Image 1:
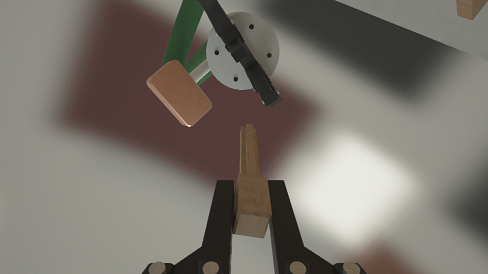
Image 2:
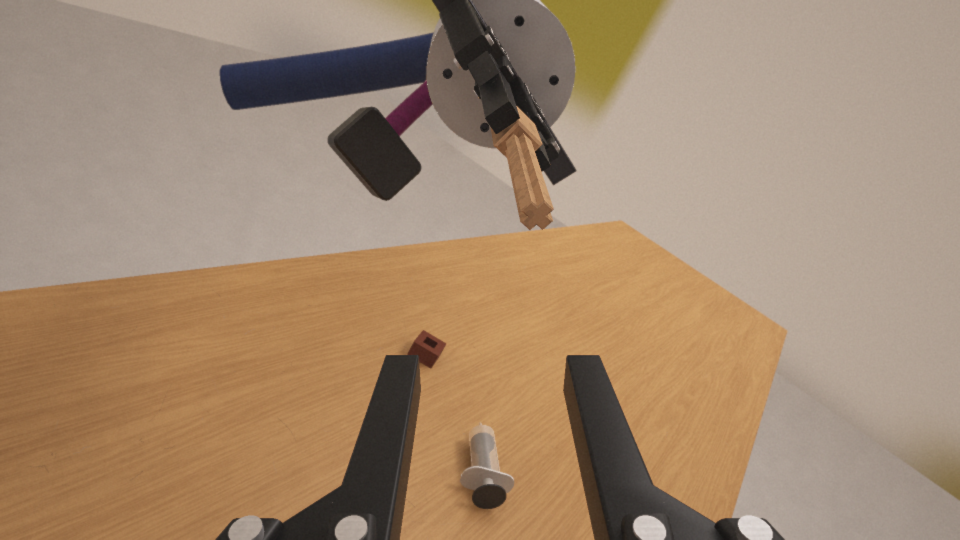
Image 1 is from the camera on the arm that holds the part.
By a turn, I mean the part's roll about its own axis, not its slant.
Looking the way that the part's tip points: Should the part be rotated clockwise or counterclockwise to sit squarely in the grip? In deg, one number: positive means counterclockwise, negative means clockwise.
+11.6
